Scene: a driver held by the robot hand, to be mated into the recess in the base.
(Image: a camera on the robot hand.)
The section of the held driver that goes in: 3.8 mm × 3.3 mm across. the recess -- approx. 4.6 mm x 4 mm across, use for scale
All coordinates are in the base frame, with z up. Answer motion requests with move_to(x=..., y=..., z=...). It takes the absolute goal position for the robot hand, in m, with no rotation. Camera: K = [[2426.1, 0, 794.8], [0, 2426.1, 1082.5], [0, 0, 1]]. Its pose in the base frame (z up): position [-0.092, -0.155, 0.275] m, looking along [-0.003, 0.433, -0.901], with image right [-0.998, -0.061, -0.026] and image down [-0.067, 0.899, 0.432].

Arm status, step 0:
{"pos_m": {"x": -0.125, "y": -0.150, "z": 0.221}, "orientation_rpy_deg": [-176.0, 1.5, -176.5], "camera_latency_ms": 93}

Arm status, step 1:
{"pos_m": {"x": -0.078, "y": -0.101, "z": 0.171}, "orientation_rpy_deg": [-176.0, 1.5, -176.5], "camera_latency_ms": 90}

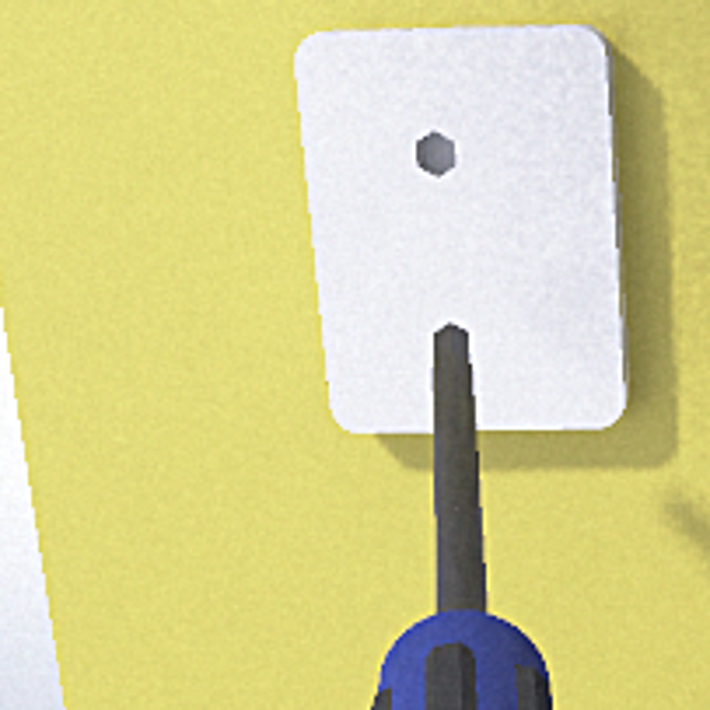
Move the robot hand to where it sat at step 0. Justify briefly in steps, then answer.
Now at {"x": -0.078, "y": -0.101, "z": 0.171}
Move by {"x": -0.047, "y": -0.049, "z": 0.050}
x: -0.078 - 0.047 = -0.125
y: -0.101 - 0.049 = -0.150
z: 0.171 + 0.050 = 0.221
Answer: move_to(x=-0.125, y=-0.150, z=0.221)
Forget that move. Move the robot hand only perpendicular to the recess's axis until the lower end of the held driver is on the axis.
move_to(x=-0.074, y=-0.116, z=0.171)
